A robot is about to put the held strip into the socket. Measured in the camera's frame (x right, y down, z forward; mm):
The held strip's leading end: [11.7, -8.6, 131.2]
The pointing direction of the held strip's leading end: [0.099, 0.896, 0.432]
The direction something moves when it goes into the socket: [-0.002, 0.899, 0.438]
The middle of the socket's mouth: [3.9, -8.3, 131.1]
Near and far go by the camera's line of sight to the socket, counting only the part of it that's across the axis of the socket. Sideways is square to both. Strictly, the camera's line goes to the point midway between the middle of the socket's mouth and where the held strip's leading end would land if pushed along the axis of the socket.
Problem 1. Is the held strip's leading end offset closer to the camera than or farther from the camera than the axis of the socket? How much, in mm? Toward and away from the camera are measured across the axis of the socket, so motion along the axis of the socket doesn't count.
0.7 mm farther
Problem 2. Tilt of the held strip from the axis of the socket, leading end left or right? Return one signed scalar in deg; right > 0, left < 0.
6
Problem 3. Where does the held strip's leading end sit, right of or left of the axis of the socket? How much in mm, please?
7.8 mm right
